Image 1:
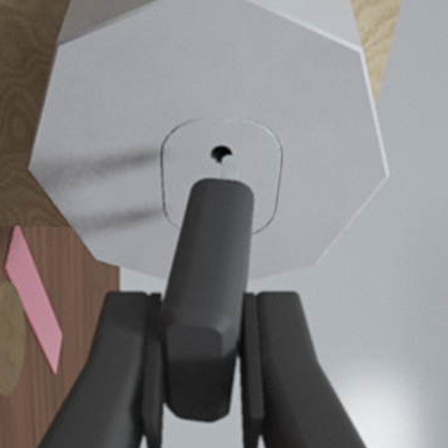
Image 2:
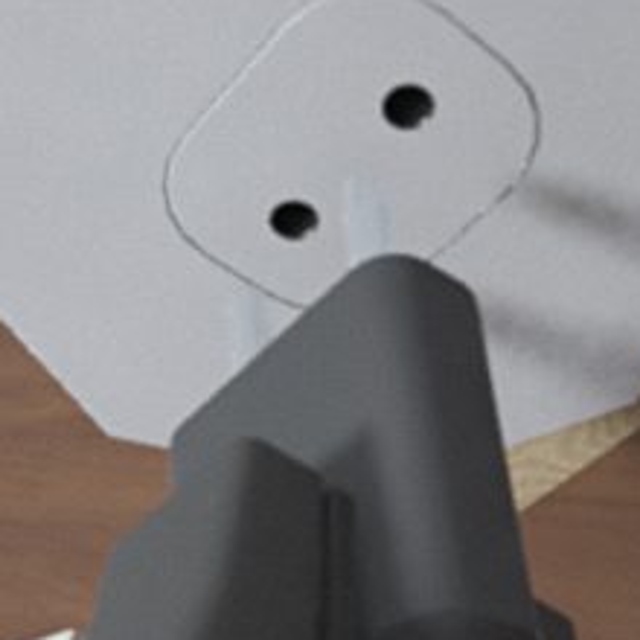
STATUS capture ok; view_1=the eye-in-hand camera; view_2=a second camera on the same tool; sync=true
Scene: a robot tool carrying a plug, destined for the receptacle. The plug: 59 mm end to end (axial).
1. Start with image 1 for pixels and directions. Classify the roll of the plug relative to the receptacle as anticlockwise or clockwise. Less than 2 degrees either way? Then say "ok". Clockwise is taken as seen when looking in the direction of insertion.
ok

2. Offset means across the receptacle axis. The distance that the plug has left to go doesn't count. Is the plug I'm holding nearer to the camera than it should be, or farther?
It's nearer than it should be.

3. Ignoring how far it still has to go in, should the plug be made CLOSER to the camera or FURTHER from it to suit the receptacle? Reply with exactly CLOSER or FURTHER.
FURTHER

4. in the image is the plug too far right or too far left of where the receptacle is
too far right

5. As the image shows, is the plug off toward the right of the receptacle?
Yes

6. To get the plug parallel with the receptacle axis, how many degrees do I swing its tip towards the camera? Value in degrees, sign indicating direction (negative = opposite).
1

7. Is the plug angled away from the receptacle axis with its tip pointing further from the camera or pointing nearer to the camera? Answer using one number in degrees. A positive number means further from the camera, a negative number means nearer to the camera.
1

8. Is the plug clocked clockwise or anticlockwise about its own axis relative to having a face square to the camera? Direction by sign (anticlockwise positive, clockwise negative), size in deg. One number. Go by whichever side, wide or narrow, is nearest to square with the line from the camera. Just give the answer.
6

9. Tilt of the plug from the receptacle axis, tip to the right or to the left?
right

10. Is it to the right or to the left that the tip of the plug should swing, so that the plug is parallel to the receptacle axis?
left
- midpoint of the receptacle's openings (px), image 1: (220, 183)
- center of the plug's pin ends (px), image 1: (229, 193)
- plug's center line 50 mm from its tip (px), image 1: (201, 344)
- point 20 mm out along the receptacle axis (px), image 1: (219, 234)
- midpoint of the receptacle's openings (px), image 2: (349, 166)
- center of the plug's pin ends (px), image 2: (302, 244)
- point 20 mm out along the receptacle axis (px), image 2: (352, 289)
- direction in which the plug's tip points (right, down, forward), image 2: [-0.09, -0.85, 0.52]
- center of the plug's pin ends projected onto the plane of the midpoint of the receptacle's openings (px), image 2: (302, 184)
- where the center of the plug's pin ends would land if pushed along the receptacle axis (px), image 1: (229, 168)

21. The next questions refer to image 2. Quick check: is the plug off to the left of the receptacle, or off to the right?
It's off to the left.

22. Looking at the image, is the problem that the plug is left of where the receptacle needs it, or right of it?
It's left of it.
